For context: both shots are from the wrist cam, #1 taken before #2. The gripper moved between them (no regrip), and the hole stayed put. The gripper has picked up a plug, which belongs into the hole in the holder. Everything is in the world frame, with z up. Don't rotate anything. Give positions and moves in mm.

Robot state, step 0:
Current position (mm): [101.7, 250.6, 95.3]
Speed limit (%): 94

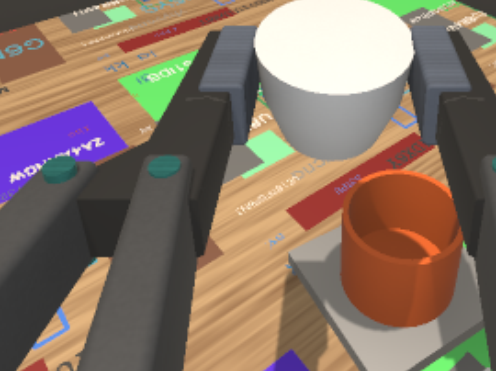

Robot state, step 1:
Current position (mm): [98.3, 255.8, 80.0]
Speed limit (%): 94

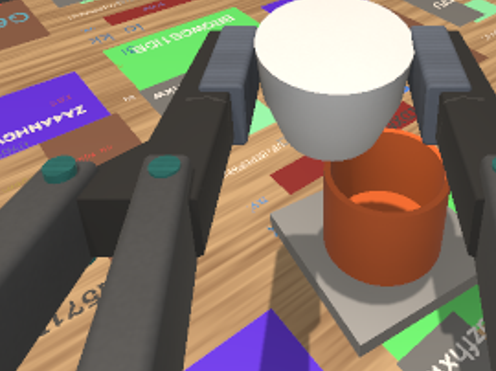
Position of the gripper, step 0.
[101.7, 250.6, 95.3]
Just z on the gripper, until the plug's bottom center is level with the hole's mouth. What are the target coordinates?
[98.3, 255.8, 52.0]
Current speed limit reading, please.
94%
